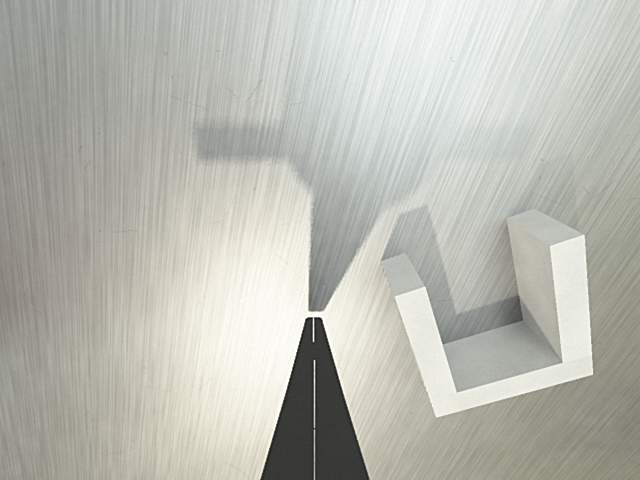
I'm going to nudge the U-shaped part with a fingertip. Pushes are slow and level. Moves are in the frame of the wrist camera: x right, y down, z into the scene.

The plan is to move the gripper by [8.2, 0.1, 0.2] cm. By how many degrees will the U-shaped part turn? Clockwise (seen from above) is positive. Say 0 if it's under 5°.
0

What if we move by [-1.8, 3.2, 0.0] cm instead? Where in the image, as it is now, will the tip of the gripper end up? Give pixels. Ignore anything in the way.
[281, 377]

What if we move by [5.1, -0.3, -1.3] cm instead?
[409, 320]

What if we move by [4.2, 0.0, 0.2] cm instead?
[386, 319]
